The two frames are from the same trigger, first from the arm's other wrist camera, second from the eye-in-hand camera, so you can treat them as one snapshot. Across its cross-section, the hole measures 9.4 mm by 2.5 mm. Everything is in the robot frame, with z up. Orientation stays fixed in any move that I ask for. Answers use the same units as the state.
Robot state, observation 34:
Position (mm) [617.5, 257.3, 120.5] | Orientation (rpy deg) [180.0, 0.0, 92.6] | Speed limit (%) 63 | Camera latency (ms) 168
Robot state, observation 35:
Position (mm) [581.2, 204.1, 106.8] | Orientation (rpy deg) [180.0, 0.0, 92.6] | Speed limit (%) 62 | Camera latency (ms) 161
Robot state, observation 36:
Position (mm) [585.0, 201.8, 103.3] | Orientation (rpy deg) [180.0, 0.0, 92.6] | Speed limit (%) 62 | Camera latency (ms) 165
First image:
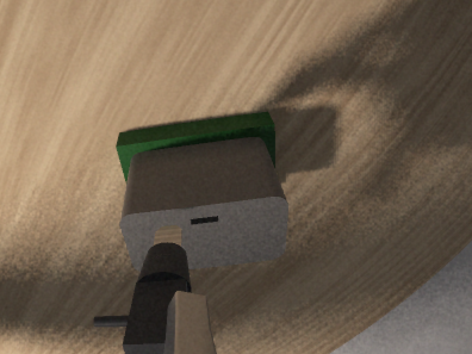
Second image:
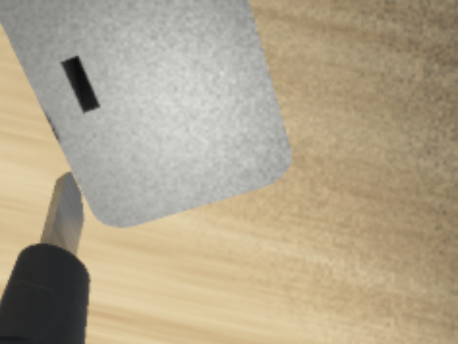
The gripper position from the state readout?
[585.0, 201.8, 103.3]
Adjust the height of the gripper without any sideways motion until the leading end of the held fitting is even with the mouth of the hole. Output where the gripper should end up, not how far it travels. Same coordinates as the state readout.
[585.0, 201.8, 95.8]
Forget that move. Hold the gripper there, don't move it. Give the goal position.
[585.0, 201.8, 103.3]
